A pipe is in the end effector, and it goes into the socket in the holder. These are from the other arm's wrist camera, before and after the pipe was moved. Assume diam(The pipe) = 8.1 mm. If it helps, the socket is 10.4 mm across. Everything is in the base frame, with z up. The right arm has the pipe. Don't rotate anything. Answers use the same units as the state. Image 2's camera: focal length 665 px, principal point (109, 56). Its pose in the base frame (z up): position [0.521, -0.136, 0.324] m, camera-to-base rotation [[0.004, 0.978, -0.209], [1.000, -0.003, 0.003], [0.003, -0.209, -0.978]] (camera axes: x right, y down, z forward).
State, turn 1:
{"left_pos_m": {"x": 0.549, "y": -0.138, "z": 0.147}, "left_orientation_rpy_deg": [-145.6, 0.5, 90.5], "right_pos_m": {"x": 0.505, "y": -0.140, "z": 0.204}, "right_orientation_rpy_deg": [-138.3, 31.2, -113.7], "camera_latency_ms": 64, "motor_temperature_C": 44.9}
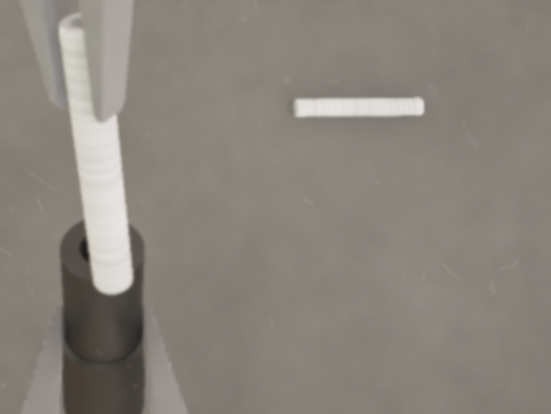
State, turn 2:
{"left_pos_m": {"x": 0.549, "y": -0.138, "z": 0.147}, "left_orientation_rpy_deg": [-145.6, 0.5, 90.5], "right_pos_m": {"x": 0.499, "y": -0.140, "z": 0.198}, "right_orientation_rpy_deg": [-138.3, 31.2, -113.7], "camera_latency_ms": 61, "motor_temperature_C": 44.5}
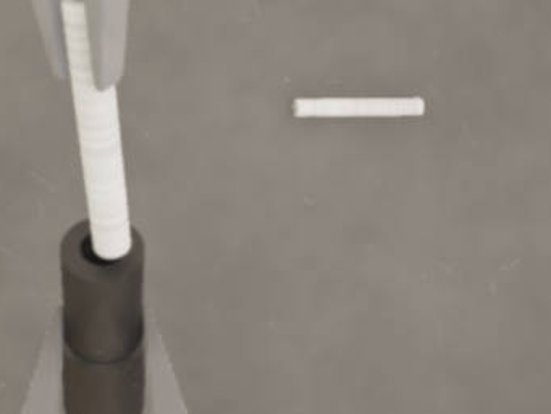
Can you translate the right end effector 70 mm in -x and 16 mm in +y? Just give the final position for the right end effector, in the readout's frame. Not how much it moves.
{"x": 0.429, "y": -0.124, "z": 0.198}

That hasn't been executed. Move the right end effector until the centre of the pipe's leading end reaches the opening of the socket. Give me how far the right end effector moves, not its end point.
{"x": 0.001, "y": -0.002, "z": -0.004}
